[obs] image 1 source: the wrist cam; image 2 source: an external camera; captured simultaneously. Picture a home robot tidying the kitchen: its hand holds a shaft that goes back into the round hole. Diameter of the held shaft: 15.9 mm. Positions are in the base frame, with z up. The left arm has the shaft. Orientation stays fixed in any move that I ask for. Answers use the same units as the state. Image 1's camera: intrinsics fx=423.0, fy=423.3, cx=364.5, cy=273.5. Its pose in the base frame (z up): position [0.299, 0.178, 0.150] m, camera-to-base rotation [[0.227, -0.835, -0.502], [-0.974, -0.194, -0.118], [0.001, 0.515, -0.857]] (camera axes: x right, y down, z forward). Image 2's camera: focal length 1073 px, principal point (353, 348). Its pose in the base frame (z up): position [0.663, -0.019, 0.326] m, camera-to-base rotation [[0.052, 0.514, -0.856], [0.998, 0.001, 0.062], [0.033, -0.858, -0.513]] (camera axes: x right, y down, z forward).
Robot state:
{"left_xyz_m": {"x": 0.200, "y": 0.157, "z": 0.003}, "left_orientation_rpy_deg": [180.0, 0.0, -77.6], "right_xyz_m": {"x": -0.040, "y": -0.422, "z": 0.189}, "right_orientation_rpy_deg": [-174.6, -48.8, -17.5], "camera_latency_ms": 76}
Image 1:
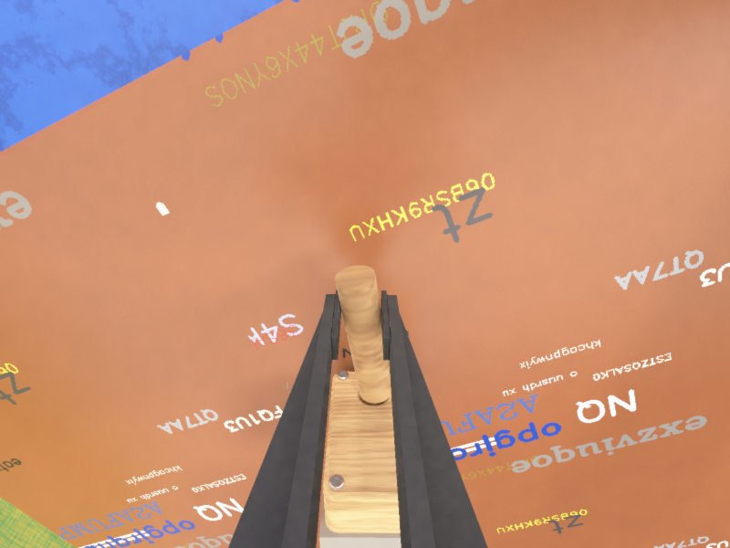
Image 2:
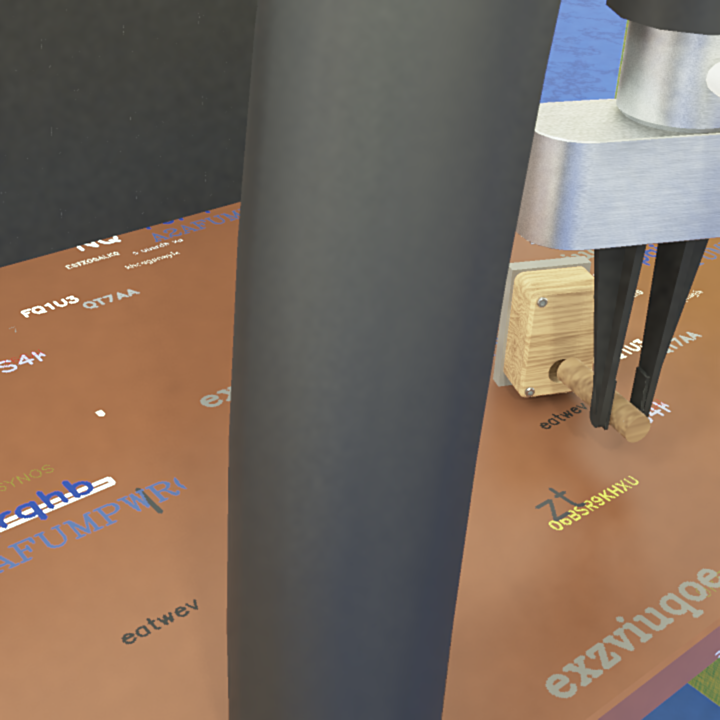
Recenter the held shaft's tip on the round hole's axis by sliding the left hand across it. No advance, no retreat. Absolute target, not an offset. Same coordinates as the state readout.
{"x": 0.200, "y": 0.158, "z": -0.004}

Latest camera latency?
76 ms
